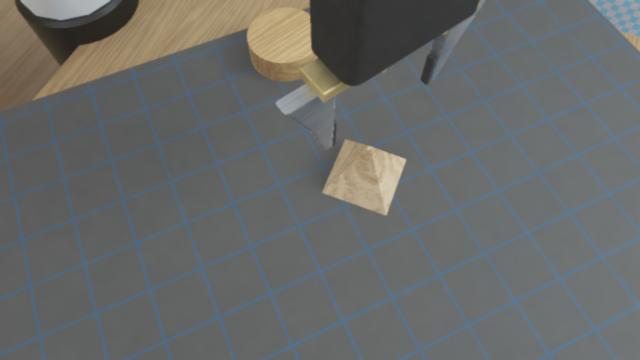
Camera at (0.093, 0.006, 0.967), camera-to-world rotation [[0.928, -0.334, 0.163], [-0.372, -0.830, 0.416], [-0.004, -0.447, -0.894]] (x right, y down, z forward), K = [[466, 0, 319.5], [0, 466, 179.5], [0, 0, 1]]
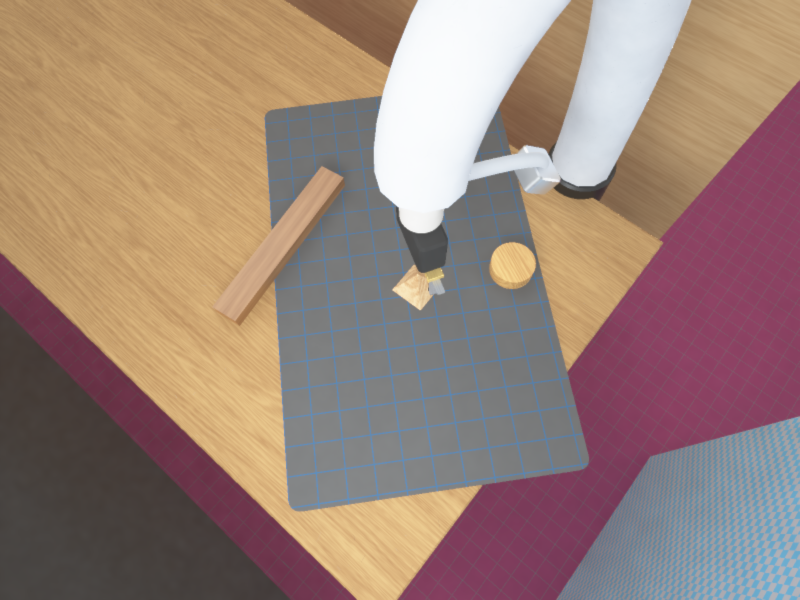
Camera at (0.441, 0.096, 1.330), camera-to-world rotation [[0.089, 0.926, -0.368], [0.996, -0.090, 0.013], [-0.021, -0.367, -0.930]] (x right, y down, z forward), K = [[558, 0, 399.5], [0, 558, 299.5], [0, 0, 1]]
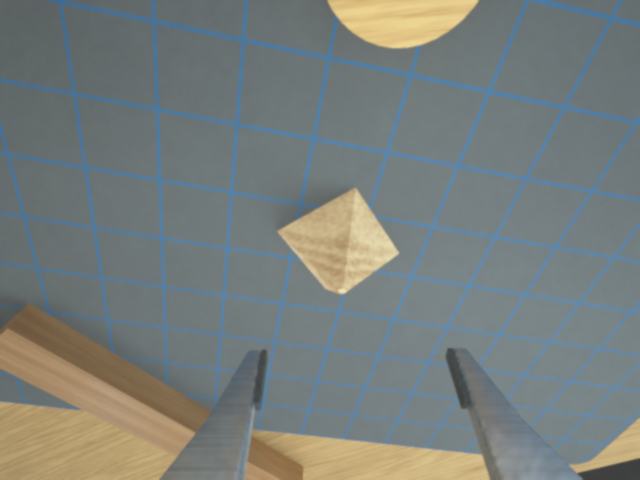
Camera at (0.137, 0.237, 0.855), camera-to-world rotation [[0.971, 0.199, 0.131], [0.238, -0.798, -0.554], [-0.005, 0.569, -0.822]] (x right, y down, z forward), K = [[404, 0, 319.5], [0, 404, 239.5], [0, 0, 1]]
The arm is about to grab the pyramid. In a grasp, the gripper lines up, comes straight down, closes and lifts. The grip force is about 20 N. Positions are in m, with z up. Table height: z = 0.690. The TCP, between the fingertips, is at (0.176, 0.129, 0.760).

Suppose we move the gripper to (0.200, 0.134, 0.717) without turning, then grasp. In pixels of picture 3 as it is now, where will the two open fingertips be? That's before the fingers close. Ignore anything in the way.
(332, 278) and (475, 276)

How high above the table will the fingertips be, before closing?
0.027 m

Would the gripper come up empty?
Yes.

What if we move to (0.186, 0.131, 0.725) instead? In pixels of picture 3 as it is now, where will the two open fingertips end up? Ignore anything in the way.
(298, 289) and (446, 288)

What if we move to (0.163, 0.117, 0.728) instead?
(241, 308) and (387, 307)

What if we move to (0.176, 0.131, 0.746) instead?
(272, 320) and (438, 319)

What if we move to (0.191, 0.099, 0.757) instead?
(291, 402) and (447, 401)
